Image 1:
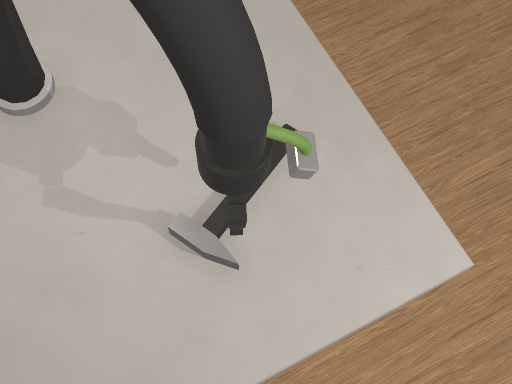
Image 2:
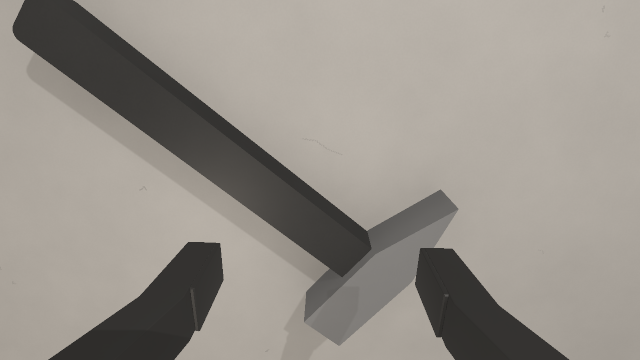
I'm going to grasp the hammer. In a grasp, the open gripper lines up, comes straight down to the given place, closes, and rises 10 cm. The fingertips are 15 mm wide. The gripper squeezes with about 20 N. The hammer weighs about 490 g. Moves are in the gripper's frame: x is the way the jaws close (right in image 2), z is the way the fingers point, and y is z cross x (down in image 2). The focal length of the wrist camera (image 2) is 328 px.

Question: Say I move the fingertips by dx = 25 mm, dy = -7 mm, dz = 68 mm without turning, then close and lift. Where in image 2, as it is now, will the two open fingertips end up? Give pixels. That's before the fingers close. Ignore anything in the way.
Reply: (304, 180) and (431, 183)

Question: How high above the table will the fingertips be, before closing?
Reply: 5 mm

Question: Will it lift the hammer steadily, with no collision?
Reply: No.
